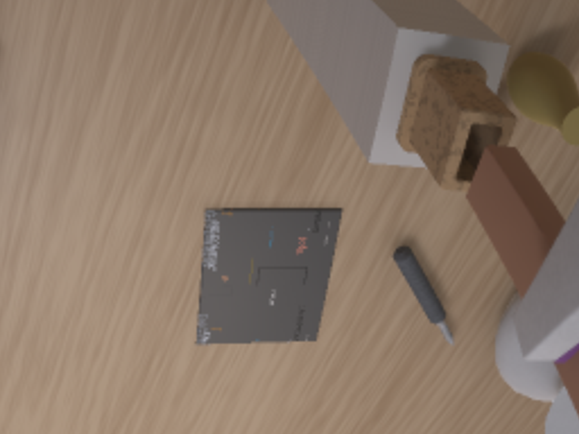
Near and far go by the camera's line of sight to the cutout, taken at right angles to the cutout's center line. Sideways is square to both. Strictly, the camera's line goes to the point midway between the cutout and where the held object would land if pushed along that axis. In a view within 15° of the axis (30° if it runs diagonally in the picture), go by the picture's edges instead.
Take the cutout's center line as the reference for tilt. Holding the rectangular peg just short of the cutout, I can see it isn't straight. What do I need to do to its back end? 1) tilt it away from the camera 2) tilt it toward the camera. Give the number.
2
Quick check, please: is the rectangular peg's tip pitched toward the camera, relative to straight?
Yes
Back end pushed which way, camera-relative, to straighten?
Toward the camera.
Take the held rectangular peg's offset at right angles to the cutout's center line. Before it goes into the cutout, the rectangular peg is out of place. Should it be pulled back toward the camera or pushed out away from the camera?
Pushed out
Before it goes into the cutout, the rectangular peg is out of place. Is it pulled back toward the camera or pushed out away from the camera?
Pulled back
